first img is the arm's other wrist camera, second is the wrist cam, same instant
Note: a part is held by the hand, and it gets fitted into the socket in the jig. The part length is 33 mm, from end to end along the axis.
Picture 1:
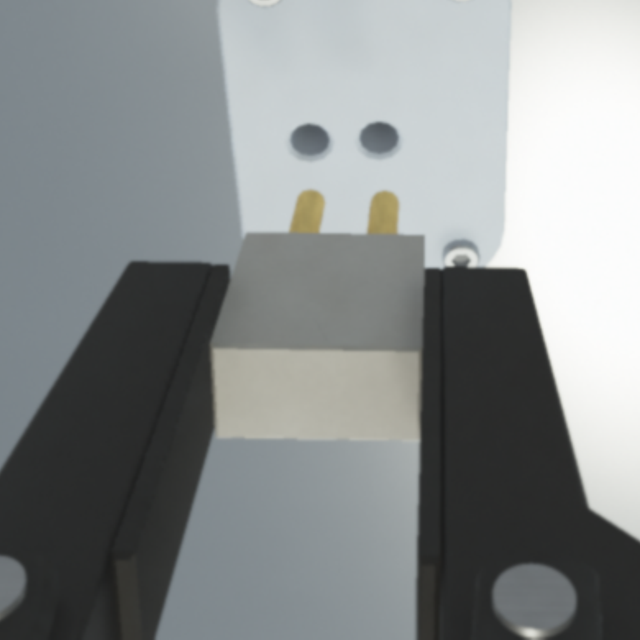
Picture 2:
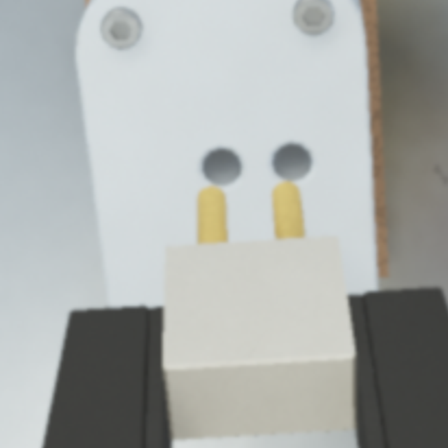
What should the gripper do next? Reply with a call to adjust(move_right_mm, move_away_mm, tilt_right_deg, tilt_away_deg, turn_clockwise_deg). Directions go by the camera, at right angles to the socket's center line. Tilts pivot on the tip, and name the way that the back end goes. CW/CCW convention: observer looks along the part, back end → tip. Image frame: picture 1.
adjust(-0.7, -0.7, 3, 11, -2)
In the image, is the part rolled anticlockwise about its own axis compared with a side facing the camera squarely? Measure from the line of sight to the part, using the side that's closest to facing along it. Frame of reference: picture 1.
yes
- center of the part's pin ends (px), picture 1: (347,203)
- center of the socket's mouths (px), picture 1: (344,141)
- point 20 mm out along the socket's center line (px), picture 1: (338,259)
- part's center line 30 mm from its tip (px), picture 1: (320,373)
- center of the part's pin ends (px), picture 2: (248,195)
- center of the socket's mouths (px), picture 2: (256,166)
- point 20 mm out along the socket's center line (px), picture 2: (253,239)
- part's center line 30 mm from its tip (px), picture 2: (260,379)
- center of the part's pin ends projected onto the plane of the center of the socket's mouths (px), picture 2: (250,160)
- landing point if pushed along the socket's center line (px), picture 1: (350,146)
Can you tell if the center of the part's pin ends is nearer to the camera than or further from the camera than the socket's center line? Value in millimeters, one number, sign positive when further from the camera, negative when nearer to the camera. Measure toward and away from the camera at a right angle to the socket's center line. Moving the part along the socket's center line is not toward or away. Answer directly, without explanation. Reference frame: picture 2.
-0.7
